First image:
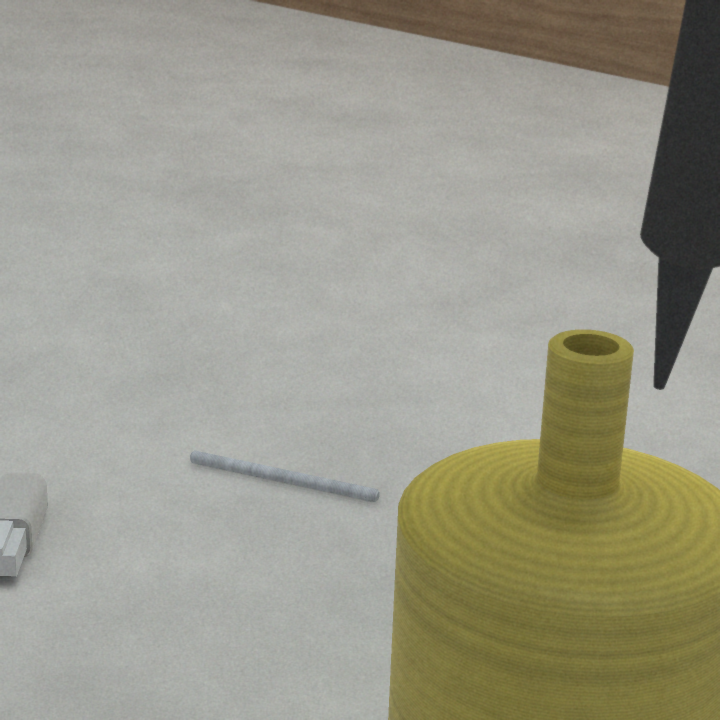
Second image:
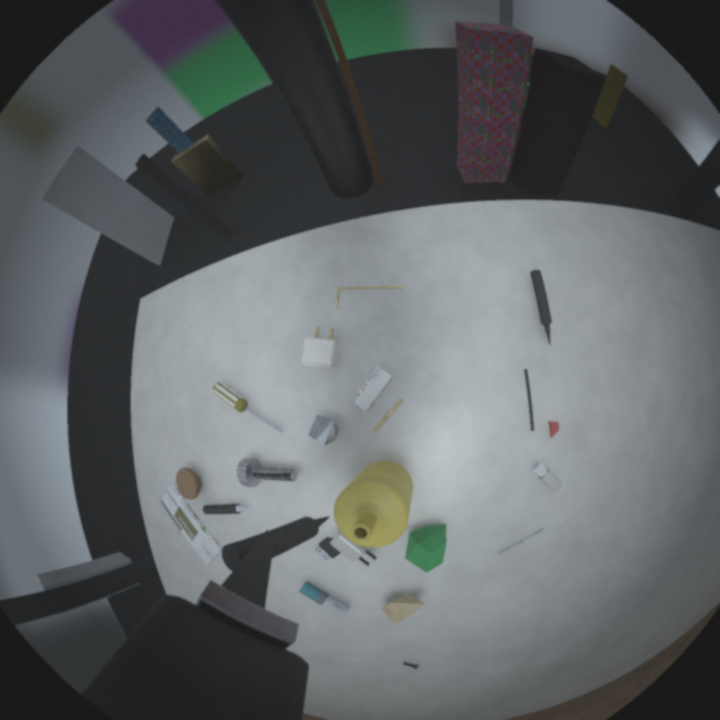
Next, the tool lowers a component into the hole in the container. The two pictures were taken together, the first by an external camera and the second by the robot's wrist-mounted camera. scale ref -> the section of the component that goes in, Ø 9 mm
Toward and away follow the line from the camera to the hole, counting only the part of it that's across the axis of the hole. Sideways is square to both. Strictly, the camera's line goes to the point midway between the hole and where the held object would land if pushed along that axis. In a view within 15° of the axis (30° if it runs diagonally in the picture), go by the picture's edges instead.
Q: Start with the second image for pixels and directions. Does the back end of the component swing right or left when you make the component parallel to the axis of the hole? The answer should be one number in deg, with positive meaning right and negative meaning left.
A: 10.6

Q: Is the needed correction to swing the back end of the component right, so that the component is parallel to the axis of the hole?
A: yes

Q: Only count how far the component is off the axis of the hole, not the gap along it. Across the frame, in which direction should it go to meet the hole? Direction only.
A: right

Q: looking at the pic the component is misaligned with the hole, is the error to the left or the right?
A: to the left

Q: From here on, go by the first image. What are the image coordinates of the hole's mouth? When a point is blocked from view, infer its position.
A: (591, 344)

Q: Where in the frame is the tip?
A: (659, 386)

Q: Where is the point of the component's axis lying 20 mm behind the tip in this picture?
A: (682, 278)

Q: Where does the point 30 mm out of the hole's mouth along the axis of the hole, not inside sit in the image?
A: (607, 178)

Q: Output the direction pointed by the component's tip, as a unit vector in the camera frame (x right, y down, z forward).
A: [-0.07, 0.83, 0.55]

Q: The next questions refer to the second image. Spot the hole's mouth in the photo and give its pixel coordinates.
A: (360, 533)

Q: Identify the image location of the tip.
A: (328, 517)

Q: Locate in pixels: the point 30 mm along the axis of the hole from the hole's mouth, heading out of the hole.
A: (349, 552)

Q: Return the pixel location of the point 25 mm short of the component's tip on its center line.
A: (310, 526)

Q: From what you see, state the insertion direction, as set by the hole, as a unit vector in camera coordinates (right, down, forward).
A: [0.23, 0.17, 0.96]

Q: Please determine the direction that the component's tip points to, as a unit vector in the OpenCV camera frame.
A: [0.38, 0.25, 0.89]

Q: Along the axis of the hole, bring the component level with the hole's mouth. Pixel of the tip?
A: (330, 515)

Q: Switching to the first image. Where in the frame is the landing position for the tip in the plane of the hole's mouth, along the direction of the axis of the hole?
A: (656, 406)
